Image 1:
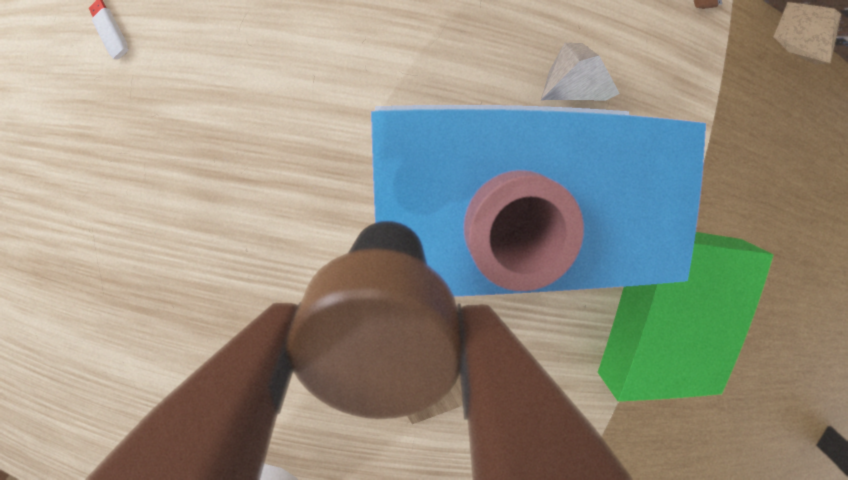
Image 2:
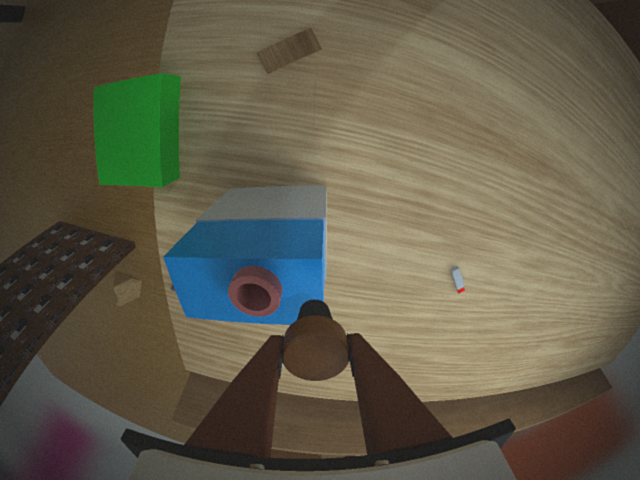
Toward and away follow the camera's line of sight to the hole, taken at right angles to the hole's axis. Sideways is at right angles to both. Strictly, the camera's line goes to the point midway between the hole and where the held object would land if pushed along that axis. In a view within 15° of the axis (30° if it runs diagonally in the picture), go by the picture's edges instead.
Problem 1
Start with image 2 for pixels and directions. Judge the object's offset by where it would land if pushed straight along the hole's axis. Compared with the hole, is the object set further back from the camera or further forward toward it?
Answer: Further forward
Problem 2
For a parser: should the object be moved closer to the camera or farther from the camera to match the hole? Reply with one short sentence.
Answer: It should be moved farther from the camera.
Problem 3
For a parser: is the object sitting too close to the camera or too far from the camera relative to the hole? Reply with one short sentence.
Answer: It is too close to the camera.
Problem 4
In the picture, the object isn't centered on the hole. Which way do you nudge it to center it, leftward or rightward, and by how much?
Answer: Leftward, 39 mm
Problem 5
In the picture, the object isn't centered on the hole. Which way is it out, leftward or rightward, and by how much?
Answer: Rightward, 39 mm
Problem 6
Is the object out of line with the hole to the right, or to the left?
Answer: right
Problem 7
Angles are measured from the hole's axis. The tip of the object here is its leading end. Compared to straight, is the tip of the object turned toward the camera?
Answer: No
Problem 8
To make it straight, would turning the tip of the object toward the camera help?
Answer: Yes
